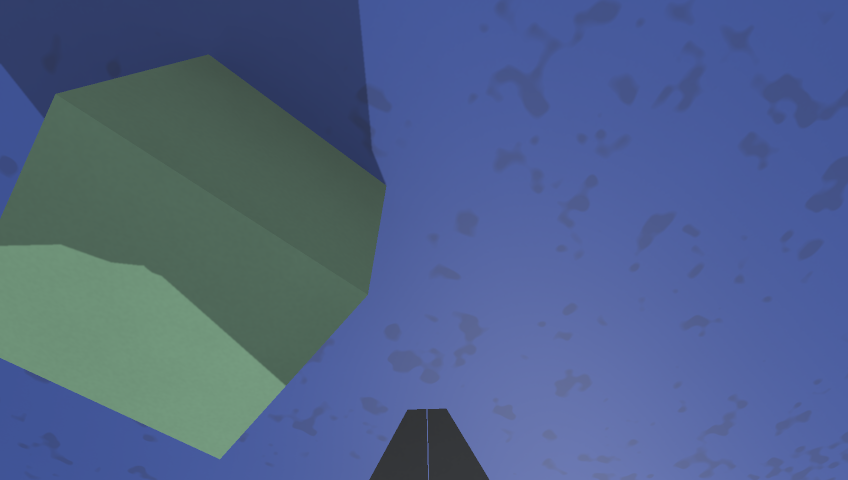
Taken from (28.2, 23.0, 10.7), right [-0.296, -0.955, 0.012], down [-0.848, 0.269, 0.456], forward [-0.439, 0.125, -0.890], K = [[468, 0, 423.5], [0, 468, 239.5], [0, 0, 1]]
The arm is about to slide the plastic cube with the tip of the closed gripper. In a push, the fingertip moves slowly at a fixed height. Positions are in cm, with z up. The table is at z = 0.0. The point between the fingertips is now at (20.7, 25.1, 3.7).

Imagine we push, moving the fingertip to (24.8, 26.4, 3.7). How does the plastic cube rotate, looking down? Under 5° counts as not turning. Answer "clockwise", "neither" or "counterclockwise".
counterclockwise

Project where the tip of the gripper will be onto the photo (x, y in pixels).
(284, 273)

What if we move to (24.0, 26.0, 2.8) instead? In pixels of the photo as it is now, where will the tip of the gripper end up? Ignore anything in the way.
(332, 276)

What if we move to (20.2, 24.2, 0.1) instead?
(460, 321)
